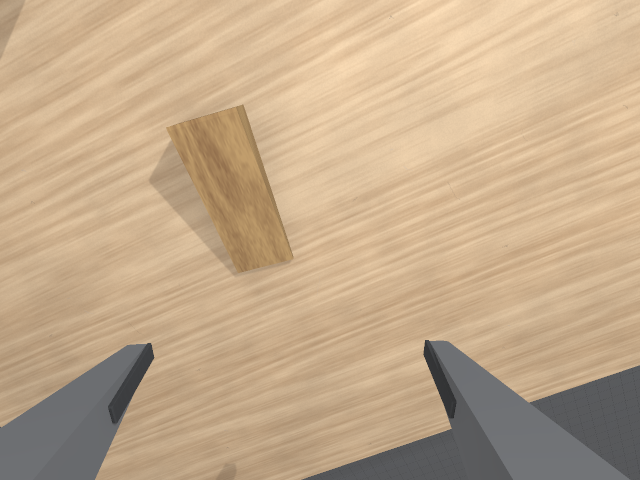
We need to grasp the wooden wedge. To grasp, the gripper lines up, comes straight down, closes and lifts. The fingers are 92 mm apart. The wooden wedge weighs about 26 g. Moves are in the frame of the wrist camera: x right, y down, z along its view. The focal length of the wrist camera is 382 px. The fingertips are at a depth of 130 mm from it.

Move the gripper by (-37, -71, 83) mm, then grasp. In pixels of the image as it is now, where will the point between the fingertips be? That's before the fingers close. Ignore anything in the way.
(235, 178)

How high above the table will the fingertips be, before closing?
8 mm

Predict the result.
It's held firmly, and lifts cleanly.
